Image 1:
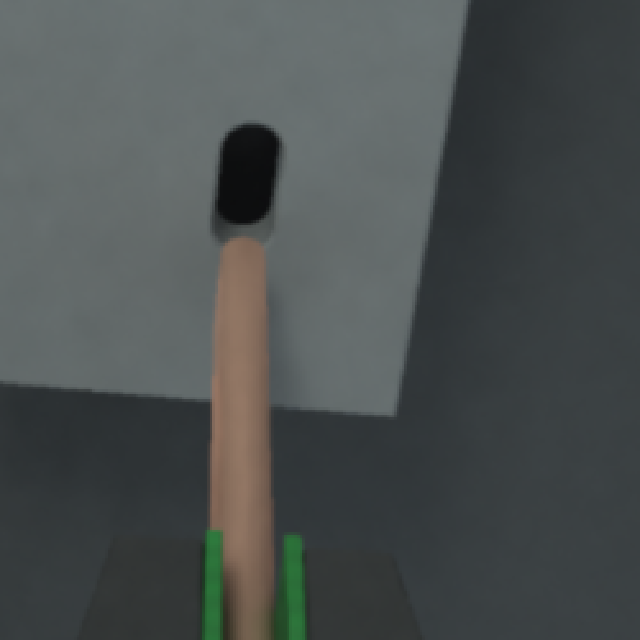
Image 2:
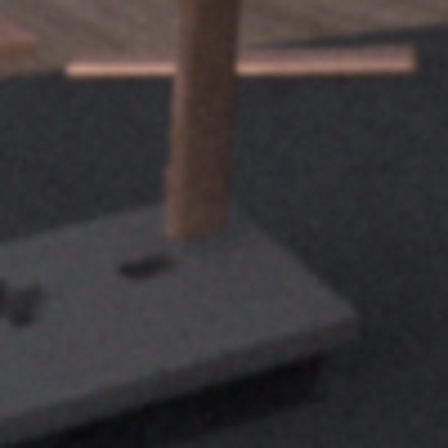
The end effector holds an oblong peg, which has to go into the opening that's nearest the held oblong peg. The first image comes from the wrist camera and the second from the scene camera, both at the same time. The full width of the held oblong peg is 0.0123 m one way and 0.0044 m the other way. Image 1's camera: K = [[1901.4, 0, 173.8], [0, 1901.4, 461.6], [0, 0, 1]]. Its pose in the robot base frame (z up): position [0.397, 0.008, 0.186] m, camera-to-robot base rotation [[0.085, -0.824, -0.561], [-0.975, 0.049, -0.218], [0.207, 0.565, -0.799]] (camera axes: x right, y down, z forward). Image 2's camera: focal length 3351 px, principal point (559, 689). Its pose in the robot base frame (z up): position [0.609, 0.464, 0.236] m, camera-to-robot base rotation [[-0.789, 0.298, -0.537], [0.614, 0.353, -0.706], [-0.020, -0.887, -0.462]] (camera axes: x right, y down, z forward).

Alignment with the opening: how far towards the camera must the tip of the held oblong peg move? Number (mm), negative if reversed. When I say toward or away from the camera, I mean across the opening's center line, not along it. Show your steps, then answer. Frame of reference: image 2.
Image 2: tip at (195, 233), opening at (154, 264)
Image 1: tip at (239, 289), opening at (247, 190)
Let g be the gap along the axis, d the offset away from image 2's camera, and s the offset to the right in image 2
s ≈ 7.1 mm
In image 2 it looks 6.3 mm out along the axis: 0.85 g + 0.52 d = 6.3
In image 1 it looks -0.9 mm across the axis (right is positive): 0.76 d - 0.65 s = -0.9
Solving: g = 4.4 mm, d = 4.9 mm
Final answer: 4.9

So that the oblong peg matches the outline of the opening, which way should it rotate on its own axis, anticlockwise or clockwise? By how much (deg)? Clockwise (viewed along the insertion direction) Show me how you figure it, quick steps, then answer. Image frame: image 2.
Across its tip, its midline runs from (170, 239) to (219, 226)
Matched to the opening, that would run from (170, 239) to (220, 226)
So it's rolled about 1° anticlockwise
Final answer: 1° clockwise

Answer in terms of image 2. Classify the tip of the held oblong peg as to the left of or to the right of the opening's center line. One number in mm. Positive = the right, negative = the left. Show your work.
Tip at (195, 233), opening at (154, 264)
Gap along the axis ≈ 4.3 mm
Pushed straight in, it lands at (193, 253)
Its miss has a component of 39.1 px to the right
Scale that way ≈ 5.49 px/mm
Offset = 39.1 / 5.49 = 7.1 mm
Final answer: 7.1
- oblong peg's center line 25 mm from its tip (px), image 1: (239, 427)
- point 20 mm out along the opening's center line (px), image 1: (248, 289)
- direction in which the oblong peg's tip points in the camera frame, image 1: [0.03, -0.56, 0.83]
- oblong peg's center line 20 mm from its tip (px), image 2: (201, 137)
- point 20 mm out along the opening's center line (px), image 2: (159, 168)
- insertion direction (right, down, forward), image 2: [-0.12, 0.78, 0.61]
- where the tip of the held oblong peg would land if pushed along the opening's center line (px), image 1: (239, 268)
